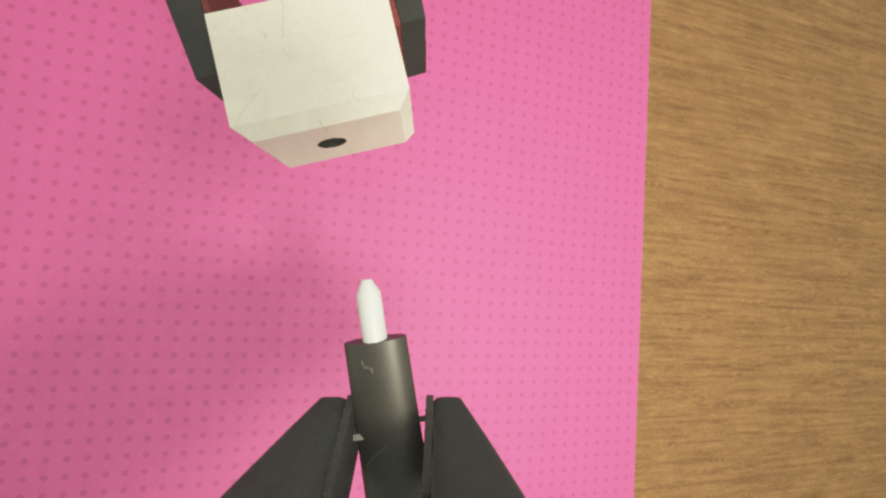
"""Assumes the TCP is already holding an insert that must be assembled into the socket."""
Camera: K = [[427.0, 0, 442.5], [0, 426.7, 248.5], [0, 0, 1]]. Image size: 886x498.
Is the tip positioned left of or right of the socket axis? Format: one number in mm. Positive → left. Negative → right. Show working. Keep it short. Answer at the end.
Tip at (366, 279), socket at (332, 143)
Gap along the axis ≈ 26.1 mm
Pushed straight in, it lands at (335, 148)
Its miss has a component of 2.2 px right
Scale that way ≈ 5.39 px/mm
Offset = 2.2 / 5.39 = 0.4 mm
=> -0.4

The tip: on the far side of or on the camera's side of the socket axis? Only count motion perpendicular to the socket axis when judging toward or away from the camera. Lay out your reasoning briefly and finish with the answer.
Tip at (366, 279), socket at (332, 143)
Gap along the axis ≈ 26.1 mm
Pushed straight in, it lands at (335, 148)
Its miss has a component of 5.9 px away from the camera
Scale that way ≈ 1.66 px/mm
Offset = 5.9 / 1.66 = 3.6 mm
=> Far side

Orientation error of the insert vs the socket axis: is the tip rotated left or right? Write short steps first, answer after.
Tip at (366, 279)
30 mm back along its center line: (388, 428)
If it were straight, that would be at (401, 433)
The difference has a component of 12.1 px left
At about 5.28 px/mm, that's 12.1 / 5.28 = 2.3 mm
Its back end leans asin(2.3 / 30) = 4° that way, so its tip points right
=> Right

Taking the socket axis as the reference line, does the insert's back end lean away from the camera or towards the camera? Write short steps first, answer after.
If it were straight, the insert would be seen about 90° from end-on
It's seen about 98° from end-on
Its back end leans 98 - 90 = 8° away from the camera, so its tip points towards the camera
=> Away
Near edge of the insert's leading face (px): (366, 280)
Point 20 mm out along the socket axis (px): (356, 248)
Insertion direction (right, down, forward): [-0.23, -0.97, 0.03]
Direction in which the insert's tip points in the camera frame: [-0.13, -0.99, -0.09]
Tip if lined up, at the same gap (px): (364, 280)
